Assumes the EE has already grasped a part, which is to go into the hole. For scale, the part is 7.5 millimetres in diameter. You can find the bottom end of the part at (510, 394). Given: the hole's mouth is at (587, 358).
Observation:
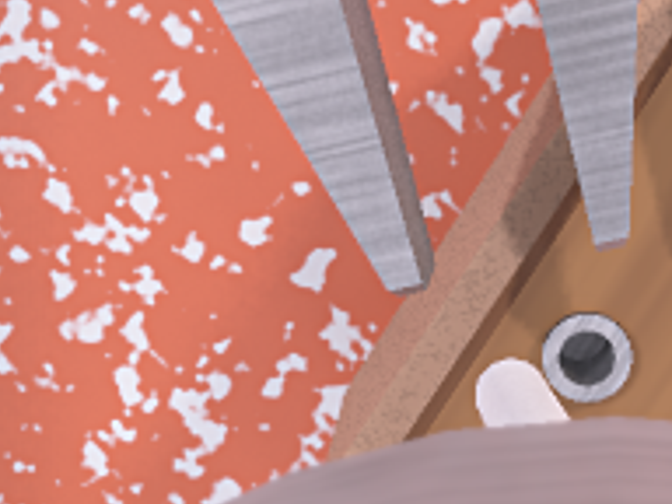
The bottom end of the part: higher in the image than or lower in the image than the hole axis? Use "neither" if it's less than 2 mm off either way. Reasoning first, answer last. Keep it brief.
Tip at (510, 394), hole at (587, 358)
Gap along the axis ≈ 68.4 mm
Pushed straight in, it lands at (499, 271)
Its miss has a component of 88.3 px toward the top of the picture
Scale that way ≈ 6.77 px/mm
Offset = 88.3 / 6.77 = 13.0 mm
=> higher
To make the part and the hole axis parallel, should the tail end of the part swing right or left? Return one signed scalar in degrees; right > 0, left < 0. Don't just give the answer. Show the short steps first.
Tip at (510, 394)
10 mm back along its center line: (525, 419)
If it were straight, that would be at (513, 420)
The difference has a component of 11.8 px right
At about 10.06 px/mm, that's 11.8 / 10.06 = 1.2 mm
Its tail end leans asin(1.2 / 10) = 7° that way, so its tip points left
=> -7
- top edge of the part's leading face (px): (510, 359)
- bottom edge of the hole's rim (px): (587, 386)
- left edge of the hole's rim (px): (558, 359)
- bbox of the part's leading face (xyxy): [475, 359, 546, 428]
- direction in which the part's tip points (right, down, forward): [-0.20, -0.33, 0.92]
